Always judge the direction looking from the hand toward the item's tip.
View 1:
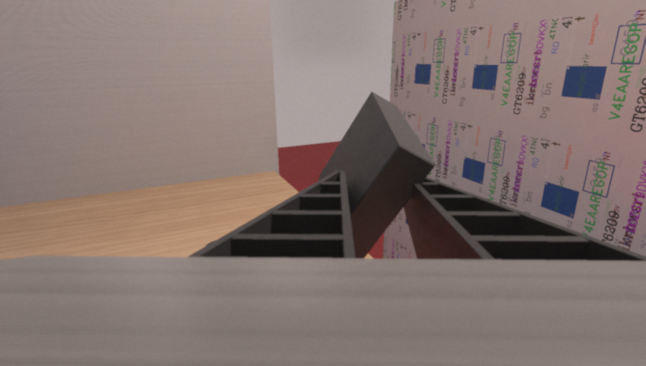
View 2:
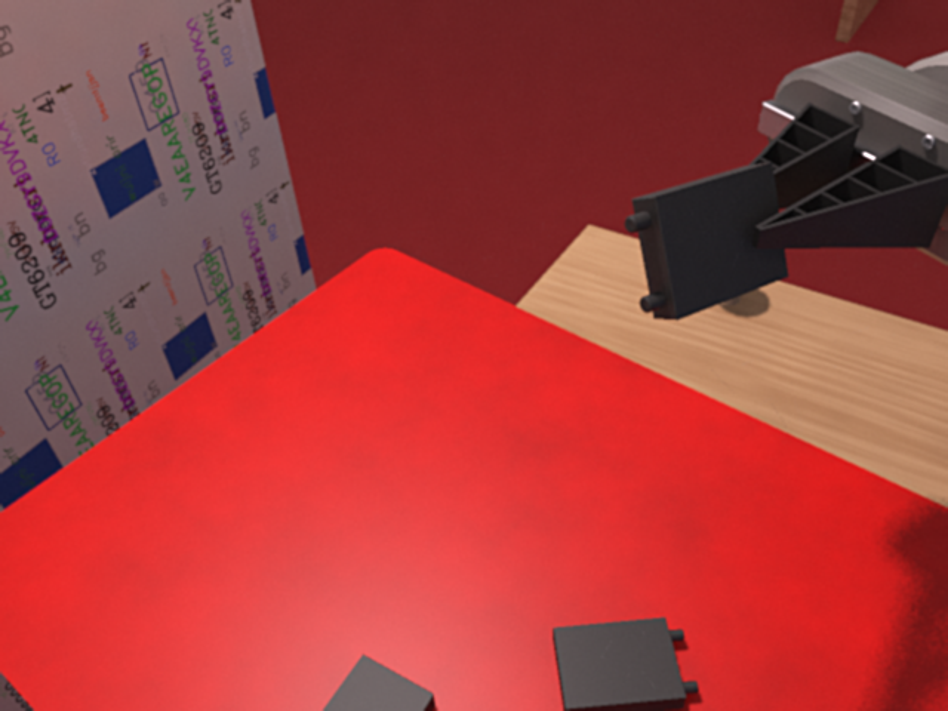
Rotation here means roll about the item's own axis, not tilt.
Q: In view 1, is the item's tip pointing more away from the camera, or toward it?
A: away
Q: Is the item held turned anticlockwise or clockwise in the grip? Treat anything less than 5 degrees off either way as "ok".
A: clockwise
